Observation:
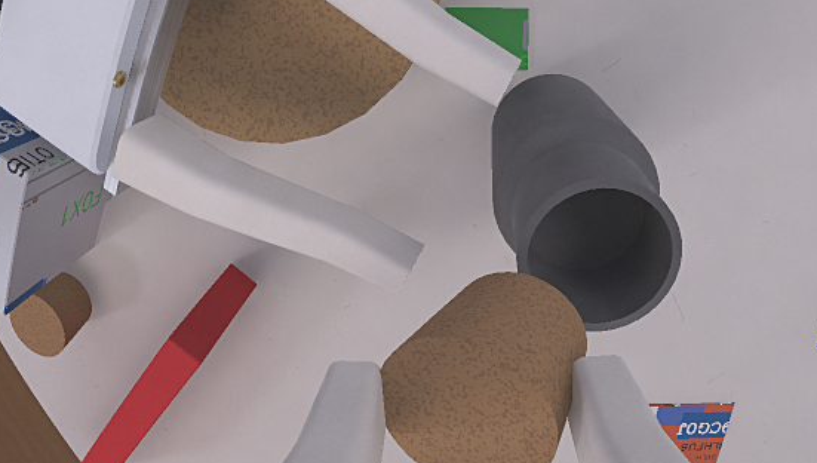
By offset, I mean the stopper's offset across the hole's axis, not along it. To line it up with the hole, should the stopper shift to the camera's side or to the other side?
the camera's side

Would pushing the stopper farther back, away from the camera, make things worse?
Yes

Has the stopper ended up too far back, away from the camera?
Yes

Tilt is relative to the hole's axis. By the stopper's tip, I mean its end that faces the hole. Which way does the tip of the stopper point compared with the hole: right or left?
Right

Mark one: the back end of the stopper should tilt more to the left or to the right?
right

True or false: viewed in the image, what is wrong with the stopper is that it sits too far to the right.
False

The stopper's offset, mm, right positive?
-21.4 mm
